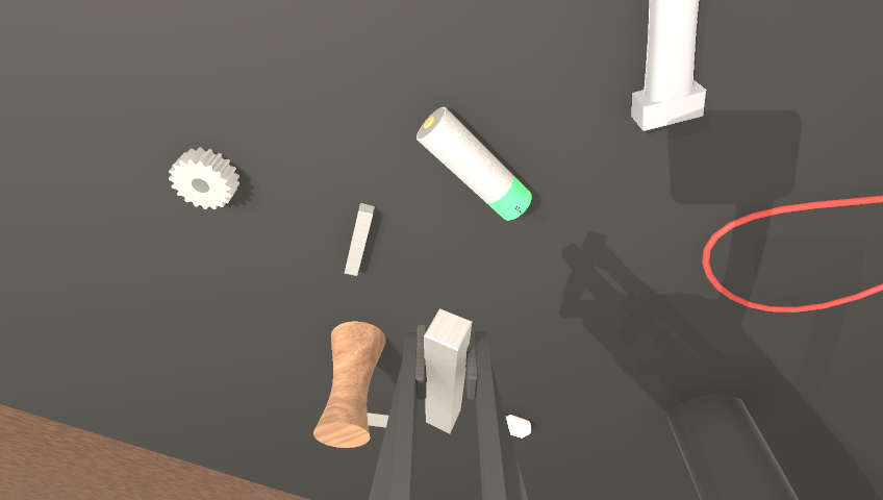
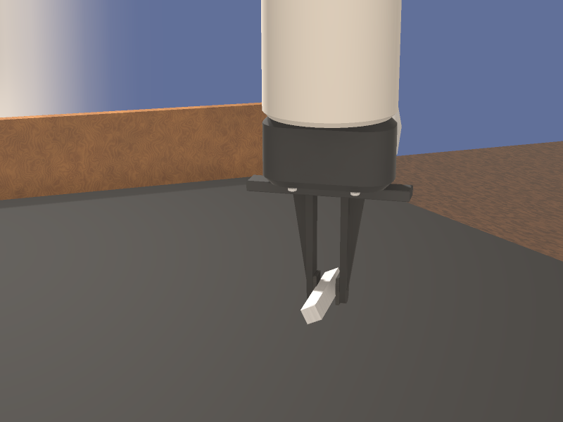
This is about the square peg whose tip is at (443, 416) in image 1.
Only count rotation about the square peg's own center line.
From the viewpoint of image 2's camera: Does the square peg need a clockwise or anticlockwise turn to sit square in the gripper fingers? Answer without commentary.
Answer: Clockwise
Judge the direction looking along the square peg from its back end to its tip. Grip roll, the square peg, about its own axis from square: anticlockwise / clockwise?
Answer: Clockwise
